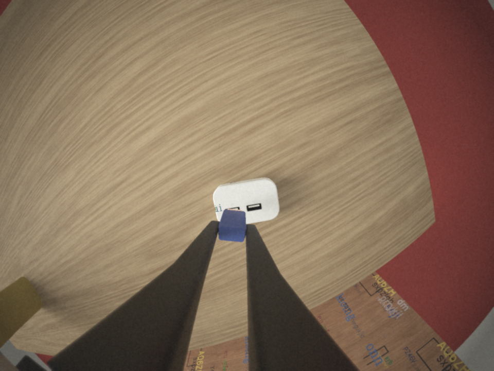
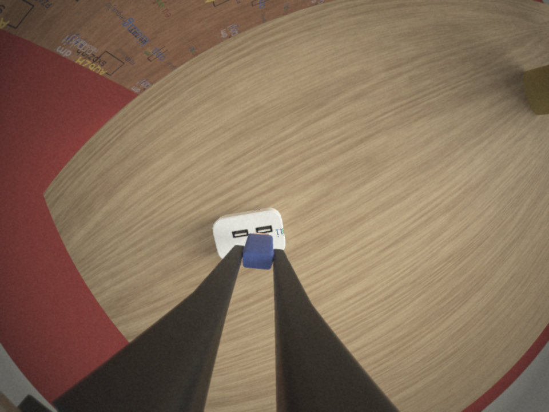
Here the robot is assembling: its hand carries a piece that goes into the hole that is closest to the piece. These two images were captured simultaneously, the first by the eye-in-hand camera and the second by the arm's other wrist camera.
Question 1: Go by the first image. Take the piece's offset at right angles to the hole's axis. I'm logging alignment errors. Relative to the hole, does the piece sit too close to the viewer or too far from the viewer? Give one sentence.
It sits too close to the viewer.
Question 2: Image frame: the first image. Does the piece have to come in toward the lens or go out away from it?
out
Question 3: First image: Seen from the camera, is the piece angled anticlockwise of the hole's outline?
No
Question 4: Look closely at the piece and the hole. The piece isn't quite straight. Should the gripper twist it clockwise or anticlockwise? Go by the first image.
anticlockwise
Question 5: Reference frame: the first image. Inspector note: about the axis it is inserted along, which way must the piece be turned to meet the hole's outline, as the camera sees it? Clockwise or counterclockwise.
counterclockwise
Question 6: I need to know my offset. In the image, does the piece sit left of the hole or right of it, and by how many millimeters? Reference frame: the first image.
Right of it, 1.9 mm
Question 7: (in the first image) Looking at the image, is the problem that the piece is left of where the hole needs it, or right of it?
It's right of it.
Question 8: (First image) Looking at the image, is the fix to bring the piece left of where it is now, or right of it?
The fix is to bring it left.
